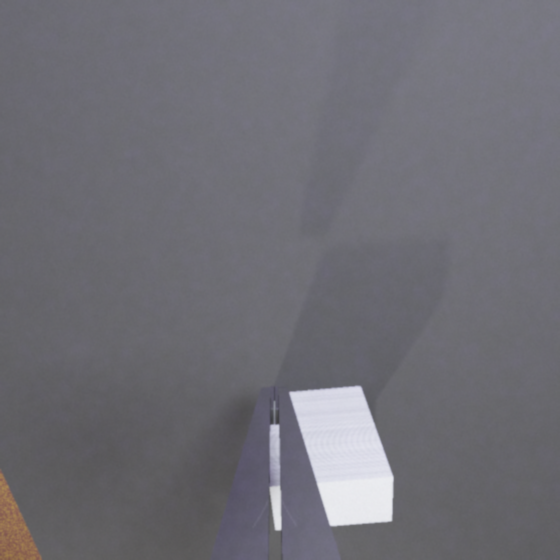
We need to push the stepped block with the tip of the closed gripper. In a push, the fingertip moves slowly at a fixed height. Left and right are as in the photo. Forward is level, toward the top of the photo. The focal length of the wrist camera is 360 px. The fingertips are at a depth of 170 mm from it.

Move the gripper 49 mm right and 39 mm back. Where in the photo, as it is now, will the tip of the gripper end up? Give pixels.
(370, 455)

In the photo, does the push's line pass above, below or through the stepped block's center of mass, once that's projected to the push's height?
Above it

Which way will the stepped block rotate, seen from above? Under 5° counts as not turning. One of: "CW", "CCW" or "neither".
CW

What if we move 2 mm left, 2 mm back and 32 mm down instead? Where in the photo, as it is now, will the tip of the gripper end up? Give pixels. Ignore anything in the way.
(270, 359)

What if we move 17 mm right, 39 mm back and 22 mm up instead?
(312, 495)
